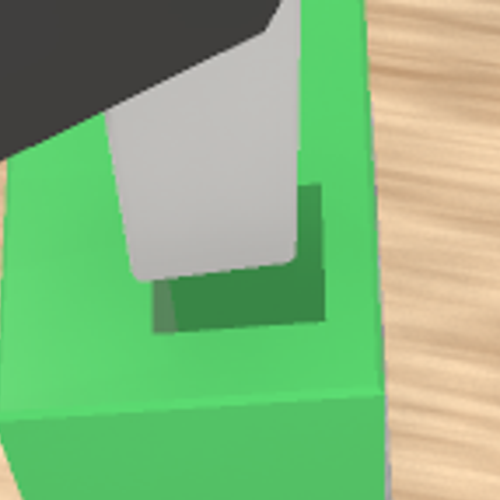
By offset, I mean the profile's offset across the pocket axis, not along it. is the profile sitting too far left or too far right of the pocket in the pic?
too far left
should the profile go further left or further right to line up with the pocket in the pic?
further right
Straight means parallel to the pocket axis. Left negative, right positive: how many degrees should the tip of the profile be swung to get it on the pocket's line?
2°
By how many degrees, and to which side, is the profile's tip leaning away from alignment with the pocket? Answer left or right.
2 degrees, left
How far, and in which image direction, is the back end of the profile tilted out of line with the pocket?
2° to the right
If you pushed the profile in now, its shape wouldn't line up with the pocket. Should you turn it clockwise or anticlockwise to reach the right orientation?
Turn it clockwise.
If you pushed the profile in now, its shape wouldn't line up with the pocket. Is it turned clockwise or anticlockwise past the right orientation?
It's turned anticlockwise past it.
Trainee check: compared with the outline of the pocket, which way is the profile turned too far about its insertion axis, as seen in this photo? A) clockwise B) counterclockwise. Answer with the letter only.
B
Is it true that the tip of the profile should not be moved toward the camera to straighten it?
No
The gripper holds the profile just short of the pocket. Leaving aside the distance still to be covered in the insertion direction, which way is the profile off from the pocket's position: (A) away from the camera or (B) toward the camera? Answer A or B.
A
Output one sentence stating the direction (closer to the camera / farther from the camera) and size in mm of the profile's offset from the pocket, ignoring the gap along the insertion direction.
The profile is 2 mm farther from the camera.
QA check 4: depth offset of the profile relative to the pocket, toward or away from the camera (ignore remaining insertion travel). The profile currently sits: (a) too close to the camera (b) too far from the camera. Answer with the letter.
b
